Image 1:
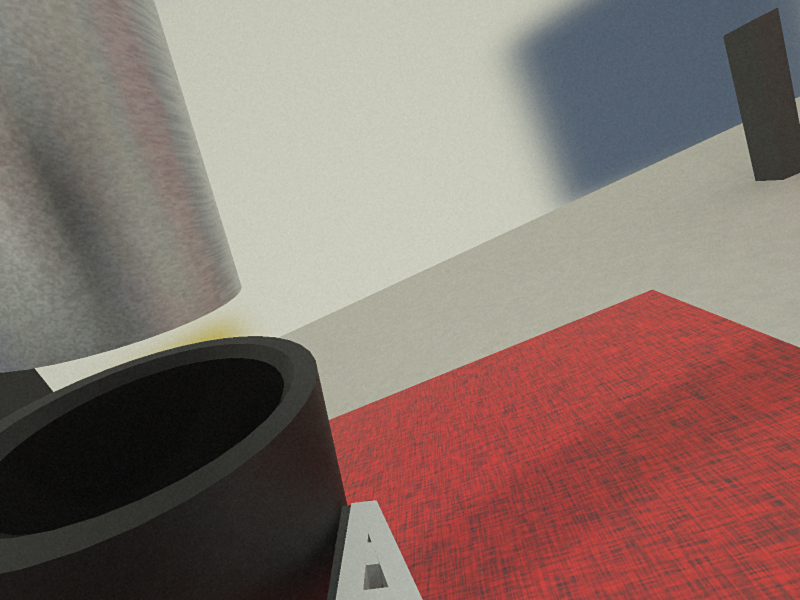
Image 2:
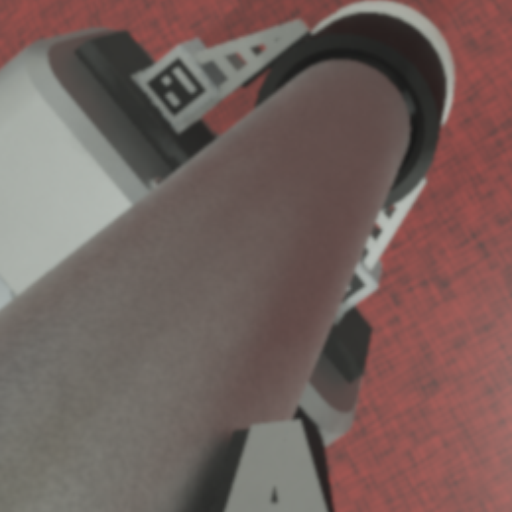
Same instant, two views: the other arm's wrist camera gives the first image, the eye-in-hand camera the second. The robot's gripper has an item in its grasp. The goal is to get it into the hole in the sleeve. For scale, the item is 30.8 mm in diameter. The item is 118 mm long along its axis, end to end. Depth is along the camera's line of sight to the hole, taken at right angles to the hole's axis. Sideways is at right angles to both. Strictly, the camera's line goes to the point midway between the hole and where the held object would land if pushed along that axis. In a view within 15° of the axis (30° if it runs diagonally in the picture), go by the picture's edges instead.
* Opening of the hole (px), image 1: x=151, y=405
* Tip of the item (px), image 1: x=127, y=313
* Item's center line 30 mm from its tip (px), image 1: x=22, y=70
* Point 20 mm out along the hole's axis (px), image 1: x=97, y=268
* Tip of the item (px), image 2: x=343, y=125
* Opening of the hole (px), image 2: x=344, y=126
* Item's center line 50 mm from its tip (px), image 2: x=269, y=222
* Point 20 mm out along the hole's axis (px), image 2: x=327, y=154
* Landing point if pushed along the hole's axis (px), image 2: x=353, y=110
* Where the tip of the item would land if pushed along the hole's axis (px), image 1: x=157, y=390
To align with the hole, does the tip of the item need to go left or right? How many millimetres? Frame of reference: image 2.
Left, 2.2 mm
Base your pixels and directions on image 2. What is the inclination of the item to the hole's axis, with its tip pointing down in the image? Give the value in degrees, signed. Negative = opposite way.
-0.4
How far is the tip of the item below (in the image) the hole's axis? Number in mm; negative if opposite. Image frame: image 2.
-4.3
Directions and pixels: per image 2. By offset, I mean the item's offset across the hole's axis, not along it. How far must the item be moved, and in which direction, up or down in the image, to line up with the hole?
4.3 mm down
